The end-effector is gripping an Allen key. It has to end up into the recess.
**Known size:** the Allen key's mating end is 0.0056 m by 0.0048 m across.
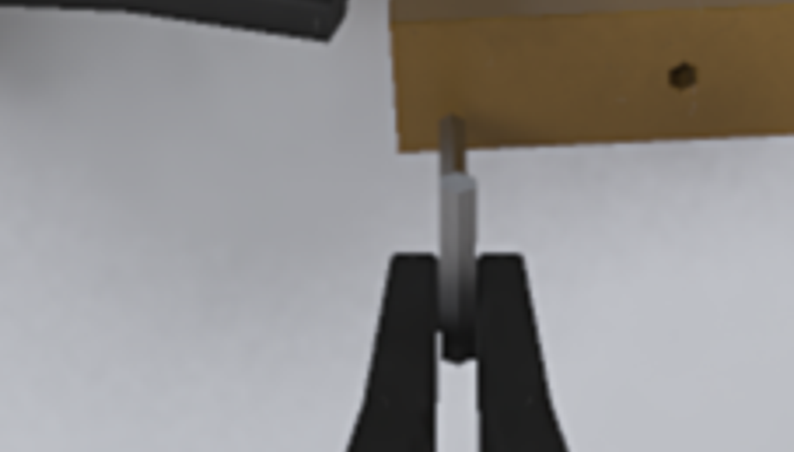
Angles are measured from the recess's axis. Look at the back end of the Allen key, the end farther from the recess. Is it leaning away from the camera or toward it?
Toward it

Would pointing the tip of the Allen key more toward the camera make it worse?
No

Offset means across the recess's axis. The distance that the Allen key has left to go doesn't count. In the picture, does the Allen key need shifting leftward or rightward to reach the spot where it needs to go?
It needs shifting rightward.
